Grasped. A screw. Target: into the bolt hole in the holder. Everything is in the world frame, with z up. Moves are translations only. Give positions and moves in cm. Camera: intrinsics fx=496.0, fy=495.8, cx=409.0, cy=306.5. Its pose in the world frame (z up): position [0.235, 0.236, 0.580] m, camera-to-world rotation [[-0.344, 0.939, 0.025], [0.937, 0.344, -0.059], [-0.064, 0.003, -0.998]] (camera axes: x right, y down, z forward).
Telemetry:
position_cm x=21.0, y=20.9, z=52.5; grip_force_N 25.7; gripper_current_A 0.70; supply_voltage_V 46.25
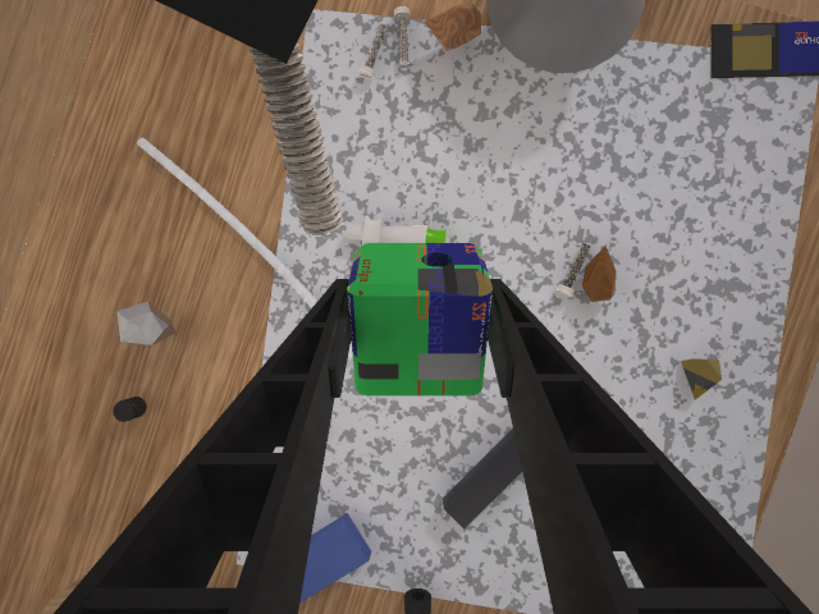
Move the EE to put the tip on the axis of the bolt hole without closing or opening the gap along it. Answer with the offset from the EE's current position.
x=-2.3, y=0.9, z=-3.1

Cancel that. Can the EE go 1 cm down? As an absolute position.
x=21.0, y=20.9, z=51.5
